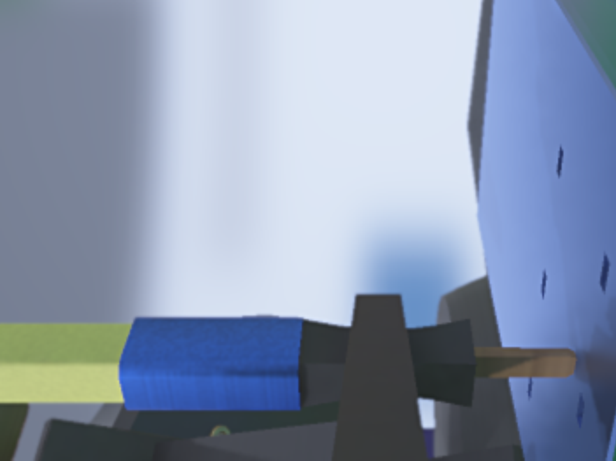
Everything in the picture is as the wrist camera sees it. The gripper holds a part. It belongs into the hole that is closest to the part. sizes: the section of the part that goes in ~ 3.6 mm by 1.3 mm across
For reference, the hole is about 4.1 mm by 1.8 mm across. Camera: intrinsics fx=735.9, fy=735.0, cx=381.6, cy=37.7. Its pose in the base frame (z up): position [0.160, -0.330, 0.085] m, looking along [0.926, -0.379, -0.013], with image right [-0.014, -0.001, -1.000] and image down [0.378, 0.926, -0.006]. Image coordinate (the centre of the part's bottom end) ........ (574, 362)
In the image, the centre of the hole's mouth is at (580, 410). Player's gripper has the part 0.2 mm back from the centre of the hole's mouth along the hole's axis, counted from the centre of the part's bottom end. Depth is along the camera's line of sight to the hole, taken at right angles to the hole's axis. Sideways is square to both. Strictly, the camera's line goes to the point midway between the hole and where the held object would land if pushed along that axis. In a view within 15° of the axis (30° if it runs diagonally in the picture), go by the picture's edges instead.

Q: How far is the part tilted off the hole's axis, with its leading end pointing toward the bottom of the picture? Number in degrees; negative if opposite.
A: 0

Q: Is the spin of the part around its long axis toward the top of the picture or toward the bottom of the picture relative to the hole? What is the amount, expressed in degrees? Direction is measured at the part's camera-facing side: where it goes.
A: down, 3°

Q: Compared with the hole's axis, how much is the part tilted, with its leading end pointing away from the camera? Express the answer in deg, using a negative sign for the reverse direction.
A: 0

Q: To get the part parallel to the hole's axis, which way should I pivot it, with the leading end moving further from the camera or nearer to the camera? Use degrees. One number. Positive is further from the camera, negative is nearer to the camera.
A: 0

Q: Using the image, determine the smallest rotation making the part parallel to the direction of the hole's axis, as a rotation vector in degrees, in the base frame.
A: [0, 0, 0]

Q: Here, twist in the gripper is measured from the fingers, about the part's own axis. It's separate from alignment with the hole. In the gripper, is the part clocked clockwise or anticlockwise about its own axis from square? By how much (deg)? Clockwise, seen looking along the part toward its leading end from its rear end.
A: 0°

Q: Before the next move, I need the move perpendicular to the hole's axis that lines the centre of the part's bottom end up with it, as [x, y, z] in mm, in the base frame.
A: [-0.4, 5.0, 0.0]

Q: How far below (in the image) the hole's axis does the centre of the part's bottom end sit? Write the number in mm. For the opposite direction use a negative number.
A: -5.0

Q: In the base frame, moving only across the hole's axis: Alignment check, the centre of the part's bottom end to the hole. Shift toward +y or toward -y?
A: +y

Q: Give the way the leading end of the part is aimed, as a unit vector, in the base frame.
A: [0.00, 0.00, -1.00]

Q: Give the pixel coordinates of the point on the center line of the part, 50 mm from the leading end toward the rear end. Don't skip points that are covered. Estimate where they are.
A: (144, 362)

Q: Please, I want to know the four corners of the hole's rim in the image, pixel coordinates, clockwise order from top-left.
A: (580, 390), (584, 404), (580, 429), (576, 415)

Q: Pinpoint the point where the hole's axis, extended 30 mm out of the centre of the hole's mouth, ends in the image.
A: (316, 410)

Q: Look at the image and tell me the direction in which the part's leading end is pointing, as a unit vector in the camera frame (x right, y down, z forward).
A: [1.00, 0.01, 0.01]

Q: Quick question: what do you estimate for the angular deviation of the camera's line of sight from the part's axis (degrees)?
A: 76°

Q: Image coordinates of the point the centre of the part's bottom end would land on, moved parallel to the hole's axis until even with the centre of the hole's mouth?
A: (575, 362)

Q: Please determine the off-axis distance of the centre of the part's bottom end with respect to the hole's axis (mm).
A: 5.0 mm
